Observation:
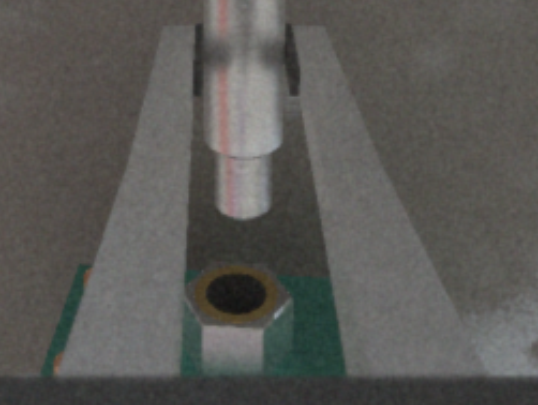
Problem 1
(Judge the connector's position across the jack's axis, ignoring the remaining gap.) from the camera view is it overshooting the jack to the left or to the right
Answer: to the right
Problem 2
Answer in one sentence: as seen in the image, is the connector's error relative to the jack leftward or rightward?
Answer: Its error is rightward.
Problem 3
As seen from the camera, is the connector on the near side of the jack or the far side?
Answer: far
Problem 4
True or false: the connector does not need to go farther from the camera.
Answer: True
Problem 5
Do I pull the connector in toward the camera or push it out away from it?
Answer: Pull it in toward the camera, 3 mm.
